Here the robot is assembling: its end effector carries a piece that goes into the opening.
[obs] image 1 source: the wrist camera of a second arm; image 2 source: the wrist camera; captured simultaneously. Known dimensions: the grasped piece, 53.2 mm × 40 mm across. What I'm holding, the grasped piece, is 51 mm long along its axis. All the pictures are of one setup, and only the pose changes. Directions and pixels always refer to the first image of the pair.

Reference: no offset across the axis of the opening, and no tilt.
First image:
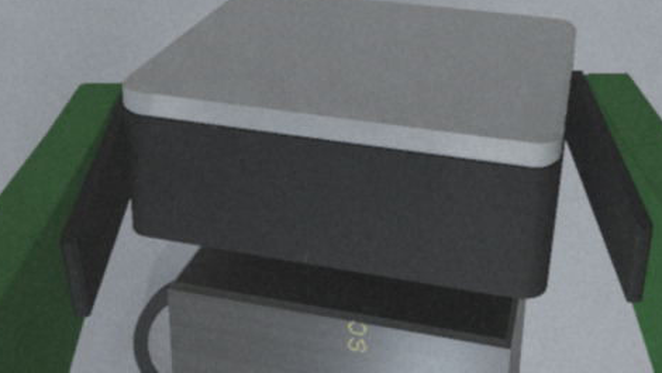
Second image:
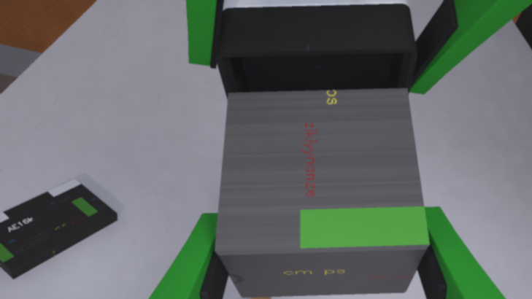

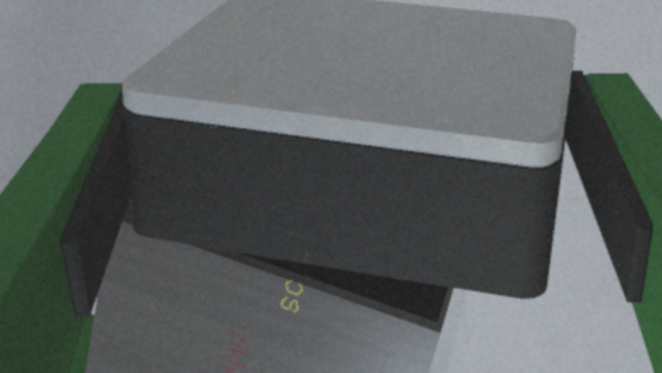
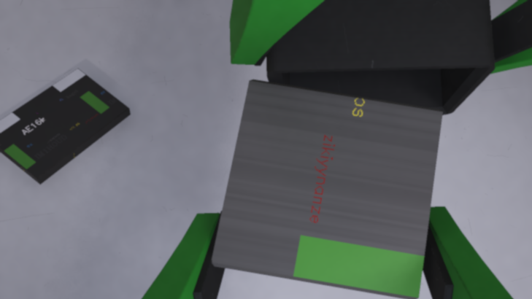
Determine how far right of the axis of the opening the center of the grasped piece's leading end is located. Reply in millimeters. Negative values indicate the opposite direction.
-9.2
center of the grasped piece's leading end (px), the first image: [311, 207]
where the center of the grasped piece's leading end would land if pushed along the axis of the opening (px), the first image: [311, 175]
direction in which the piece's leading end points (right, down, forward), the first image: [0.23, -0.92, -0.32]

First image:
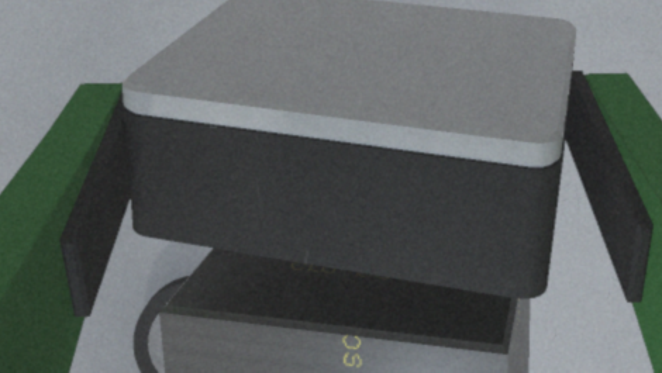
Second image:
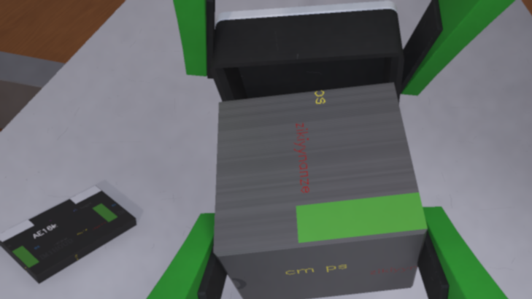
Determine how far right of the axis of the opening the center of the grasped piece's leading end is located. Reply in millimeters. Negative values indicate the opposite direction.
-0.8
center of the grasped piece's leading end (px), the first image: [360, 259]
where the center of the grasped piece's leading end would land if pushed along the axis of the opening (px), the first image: [361, 192]
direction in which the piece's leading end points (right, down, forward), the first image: [-0.02, -0.97, -0.26]

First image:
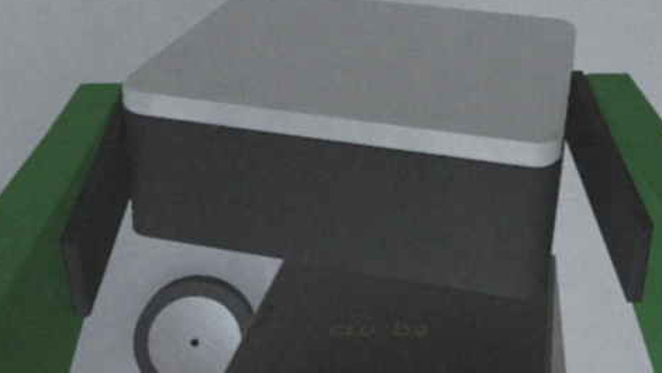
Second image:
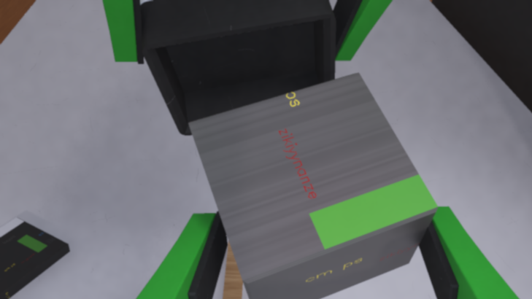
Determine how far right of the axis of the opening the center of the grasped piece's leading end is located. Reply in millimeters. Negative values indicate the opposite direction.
+5.5
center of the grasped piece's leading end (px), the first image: [395, 316]
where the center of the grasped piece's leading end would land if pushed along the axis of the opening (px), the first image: [400, 189]
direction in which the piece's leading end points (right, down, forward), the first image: [-0.13, -0.95, -0.30]
